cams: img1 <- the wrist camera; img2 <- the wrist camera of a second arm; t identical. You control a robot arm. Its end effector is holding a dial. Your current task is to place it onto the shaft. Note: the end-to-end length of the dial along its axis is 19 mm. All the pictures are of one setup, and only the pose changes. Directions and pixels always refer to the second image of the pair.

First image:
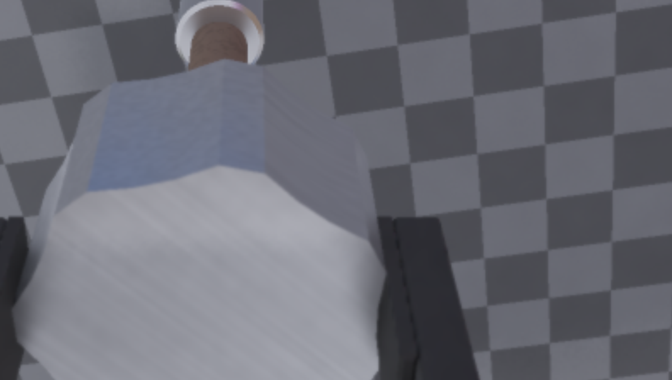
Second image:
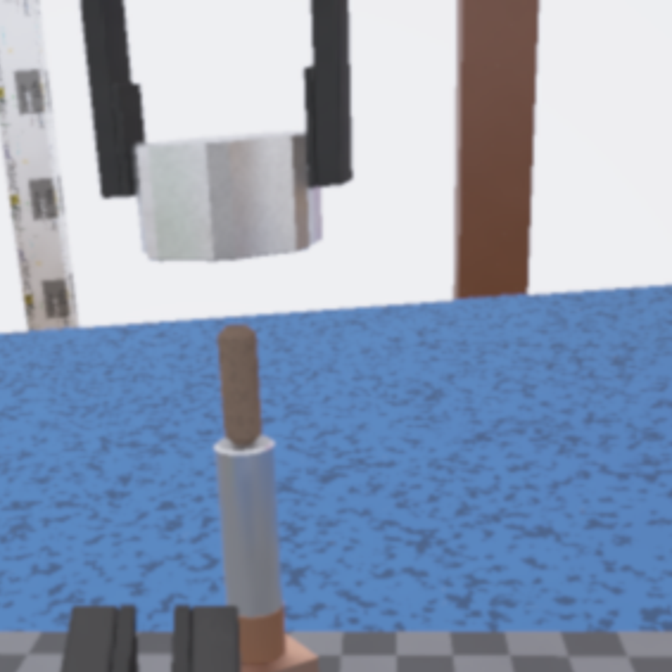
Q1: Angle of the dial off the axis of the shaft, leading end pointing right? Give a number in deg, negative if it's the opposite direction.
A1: 0.0
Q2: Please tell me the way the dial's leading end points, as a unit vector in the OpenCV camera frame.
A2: [0.08, 0.92, 0.39]
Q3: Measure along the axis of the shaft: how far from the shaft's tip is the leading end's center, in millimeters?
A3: 14.2 mm

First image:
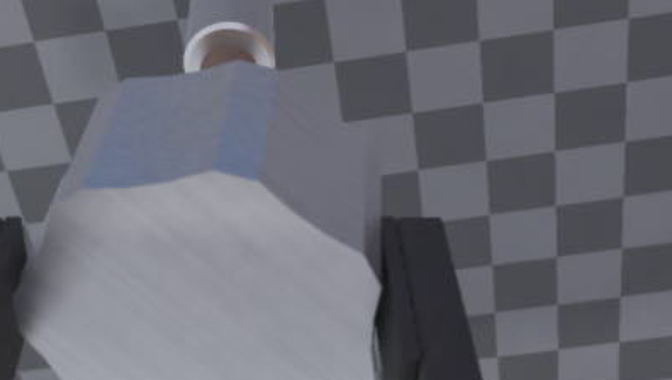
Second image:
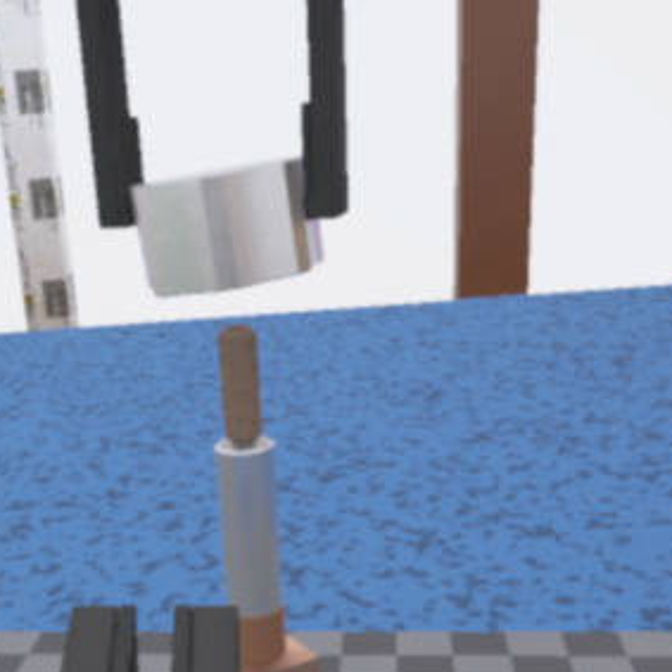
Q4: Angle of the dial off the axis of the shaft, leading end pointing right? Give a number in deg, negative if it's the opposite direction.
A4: 5.6
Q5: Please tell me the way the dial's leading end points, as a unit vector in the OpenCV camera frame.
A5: [0.17, 0.92, 0.36]
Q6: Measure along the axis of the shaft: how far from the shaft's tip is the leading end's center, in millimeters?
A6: 8.7 mm

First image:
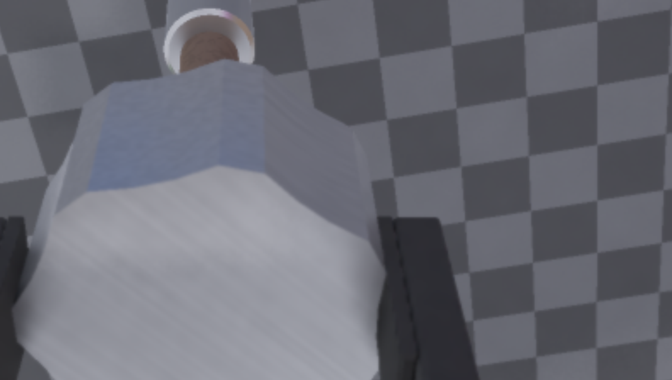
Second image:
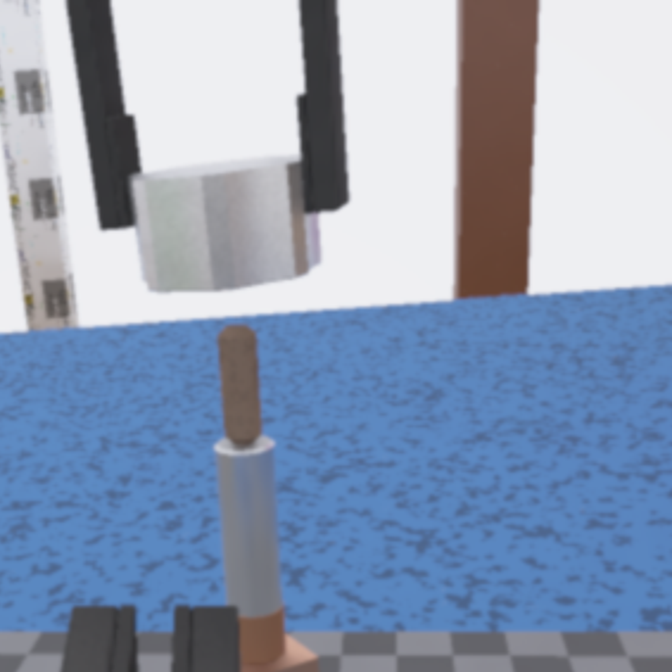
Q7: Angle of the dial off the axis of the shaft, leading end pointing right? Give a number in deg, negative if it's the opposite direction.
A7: 2.2
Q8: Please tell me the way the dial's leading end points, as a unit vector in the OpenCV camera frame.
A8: [0.12, 0.91, 0.39]
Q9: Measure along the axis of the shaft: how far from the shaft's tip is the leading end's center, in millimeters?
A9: 9.6 mm
